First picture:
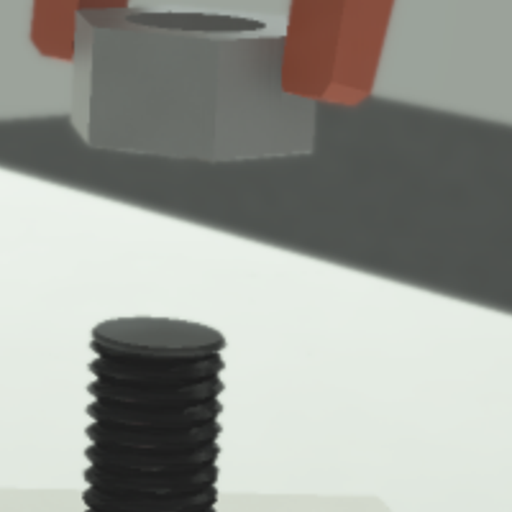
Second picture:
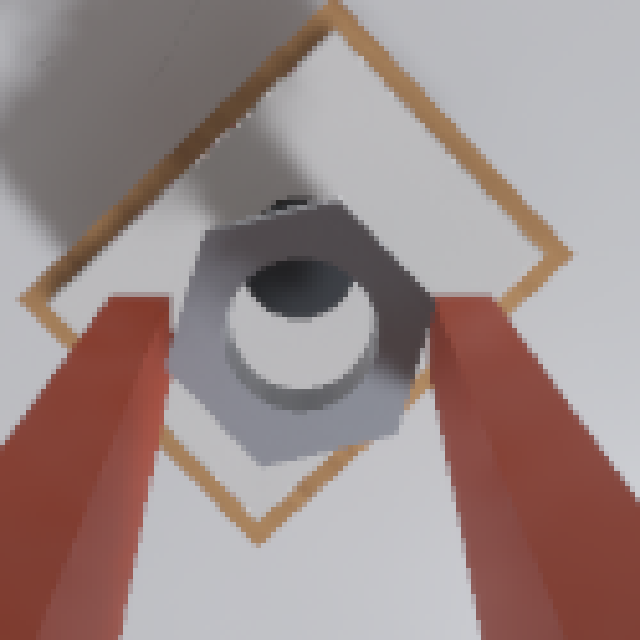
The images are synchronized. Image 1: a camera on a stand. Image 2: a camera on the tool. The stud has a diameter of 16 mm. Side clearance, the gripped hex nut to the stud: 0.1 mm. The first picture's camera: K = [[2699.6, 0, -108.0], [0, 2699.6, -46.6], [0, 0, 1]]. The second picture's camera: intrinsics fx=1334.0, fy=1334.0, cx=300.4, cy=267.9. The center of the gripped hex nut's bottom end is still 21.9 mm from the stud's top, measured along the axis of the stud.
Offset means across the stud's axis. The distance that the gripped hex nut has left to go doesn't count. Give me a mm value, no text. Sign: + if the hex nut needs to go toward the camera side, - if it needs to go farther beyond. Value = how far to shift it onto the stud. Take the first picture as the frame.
4.1

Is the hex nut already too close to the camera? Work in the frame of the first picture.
No
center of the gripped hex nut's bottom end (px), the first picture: [189, 138]
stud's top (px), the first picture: [158, 331]
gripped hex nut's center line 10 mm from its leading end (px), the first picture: [193, 52]
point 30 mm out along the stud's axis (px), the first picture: [171, 72]
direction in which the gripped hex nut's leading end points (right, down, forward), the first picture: [-0.04, 0.99, 0.11]
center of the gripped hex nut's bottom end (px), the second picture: [301, 319]
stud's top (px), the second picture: [299, 262]
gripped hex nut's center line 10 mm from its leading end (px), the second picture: [300, 330]
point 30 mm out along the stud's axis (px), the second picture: [298, 285]
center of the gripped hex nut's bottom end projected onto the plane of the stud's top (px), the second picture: [301, 298]
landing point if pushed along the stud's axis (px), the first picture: [179, 324]
